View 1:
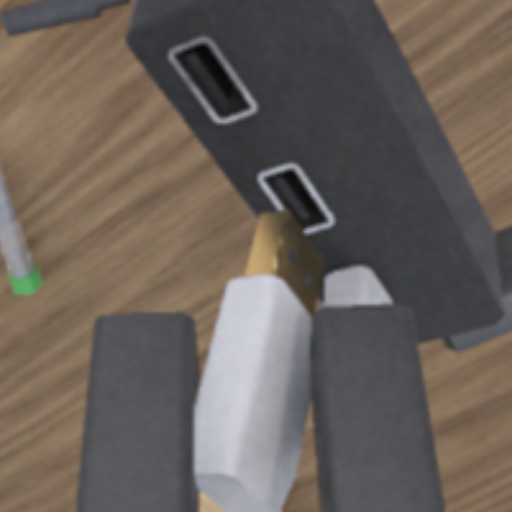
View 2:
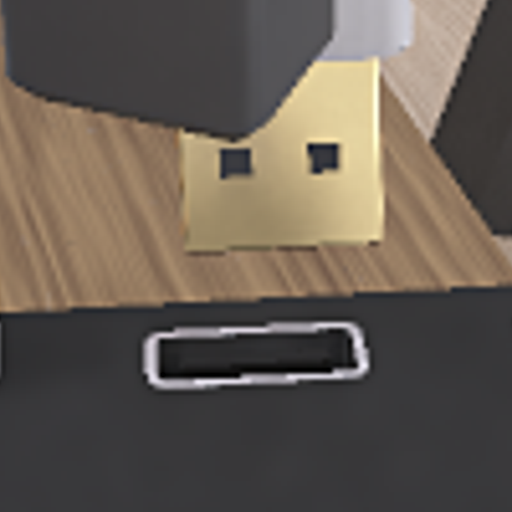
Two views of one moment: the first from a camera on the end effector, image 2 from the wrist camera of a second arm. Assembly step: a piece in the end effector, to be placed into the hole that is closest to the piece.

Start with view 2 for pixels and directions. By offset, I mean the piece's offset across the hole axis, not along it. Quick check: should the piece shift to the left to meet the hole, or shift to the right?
It should shift to the left.
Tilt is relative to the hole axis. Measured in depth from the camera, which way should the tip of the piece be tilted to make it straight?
Away from the camera
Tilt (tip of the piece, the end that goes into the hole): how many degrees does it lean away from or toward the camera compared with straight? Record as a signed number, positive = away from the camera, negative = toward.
-9°
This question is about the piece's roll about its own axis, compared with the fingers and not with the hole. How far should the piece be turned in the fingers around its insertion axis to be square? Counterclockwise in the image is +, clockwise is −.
-27°
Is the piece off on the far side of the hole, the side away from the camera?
No
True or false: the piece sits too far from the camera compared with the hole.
False
